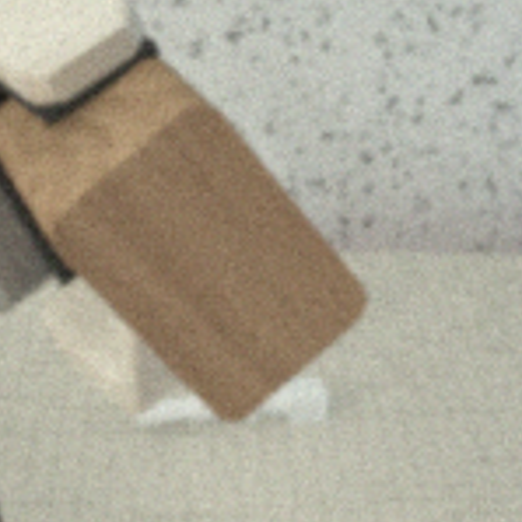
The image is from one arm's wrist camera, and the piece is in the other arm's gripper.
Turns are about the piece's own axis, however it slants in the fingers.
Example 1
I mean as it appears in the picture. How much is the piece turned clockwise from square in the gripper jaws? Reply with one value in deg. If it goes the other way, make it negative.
-11.2
